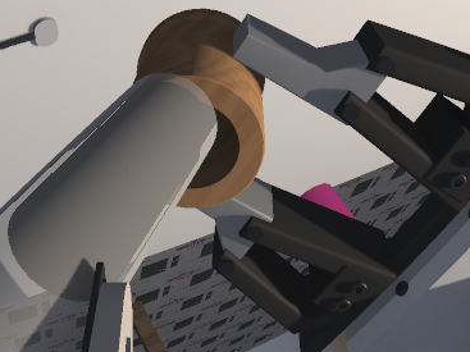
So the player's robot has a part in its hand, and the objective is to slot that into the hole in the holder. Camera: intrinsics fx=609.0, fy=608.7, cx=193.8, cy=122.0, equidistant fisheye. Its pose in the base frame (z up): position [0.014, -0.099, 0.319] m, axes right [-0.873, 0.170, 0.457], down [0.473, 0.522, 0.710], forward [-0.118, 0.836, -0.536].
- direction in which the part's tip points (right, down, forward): [0.28, -0.39, 0.88]
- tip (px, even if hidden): [169, 119]
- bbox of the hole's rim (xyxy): [139, 100, 239, 188]
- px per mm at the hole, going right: 4.3
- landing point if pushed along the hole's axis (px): [171, 112]
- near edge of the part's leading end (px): [177, 78]
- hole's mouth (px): [189, 146]

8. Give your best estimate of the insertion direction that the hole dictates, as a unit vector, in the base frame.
[-0.38, 0.53, -0.76]
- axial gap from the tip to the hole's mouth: 3 mm
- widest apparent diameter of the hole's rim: 100 px
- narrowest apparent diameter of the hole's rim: 87 px

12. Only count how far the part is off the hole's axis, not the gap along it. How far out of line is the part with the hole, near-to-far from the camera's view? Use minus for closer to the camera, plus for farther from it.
-8 mm

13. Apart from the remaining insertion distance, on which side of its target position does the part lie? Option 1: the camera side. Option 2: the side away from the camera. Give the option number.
1

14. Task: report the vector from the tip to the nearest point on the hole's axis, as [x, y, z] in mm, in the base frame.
[-0.2, 7.7, 5.5]

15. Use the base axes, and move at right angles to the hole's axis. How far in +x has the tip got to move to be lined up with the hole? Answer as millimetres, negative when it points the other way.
0

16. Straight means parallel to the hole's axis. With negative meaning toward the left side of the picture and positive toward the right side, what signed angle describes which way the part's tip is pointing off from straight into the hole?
+12.4°

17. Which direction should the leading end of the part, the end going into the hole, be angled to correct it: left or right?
left
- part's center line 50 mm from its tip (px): [66, 245]

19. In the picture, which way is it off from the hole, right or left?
left

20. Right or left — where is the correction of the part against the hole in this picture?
Right
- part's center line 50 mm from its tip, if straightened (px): [134, 265]

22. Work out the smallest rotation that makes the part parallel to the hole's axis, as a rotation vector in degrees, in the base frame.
[-7, -10, -4]
